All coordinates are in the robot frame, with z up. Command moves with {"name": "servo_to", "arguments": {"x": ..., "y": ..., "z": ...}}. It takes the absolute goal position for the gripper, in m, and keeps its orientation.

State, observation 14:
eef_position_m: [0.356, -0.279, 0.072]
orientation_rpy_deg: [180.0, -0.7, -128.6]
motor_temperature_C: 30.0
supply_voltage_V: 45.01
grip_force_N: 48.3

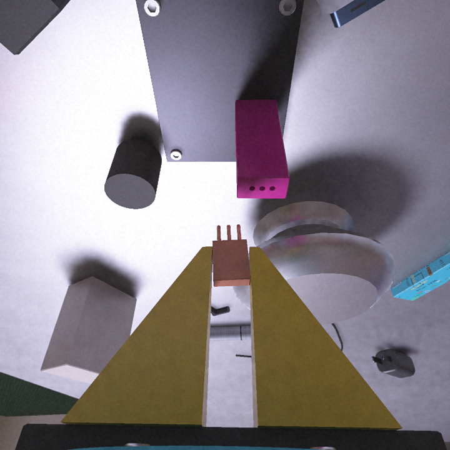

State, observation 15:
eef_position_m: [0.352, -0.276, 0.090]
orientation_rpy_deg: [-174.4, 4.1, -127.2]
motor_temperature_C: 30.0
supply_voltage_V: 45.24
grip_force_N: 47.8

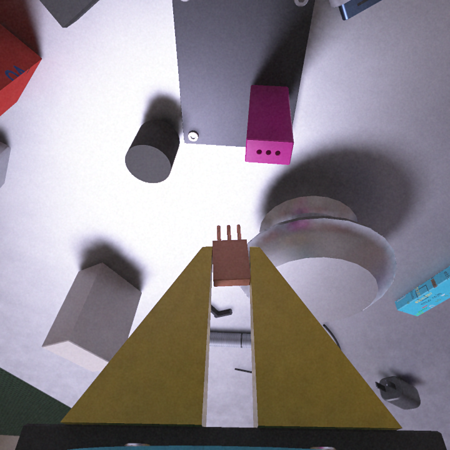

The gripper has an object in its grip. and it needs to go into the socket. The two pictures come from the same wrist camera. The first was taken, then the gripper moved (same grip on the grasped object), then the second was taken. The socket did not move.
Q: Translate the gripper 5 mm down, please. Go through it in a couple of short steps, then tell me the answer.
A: Now at [0.352, -0.276, 0.090]
Move by [0.000, 0.000, -0.005]
x: 0.352 + 0.000 = 0.352
y: -0.276 + 0.000 = -0.276
z: 0.090 - 0.005 = 0.085
Final answer: {"name": "servo_to", "arguments": {"x": 0.352, "y": -0.276, "z": 0.085}}

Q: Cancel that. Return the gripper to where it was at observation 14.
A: {"name": "servo_to", "arguments": {"x": 0.356, "y": -0.279, "z": 0.072}}
